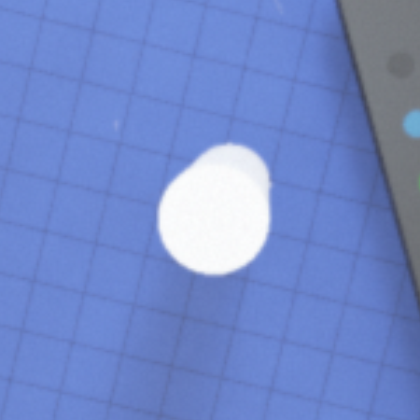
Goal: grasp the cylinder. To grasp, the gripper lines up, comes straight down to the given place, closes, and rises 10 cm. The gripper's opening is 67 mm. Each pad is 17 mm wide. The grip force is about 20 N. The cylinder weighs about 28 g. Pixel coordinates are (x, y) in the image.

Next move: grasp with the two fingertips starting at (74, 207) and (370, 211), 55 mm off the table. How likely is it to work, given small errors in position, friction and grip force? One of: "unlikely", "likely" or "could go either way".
likely
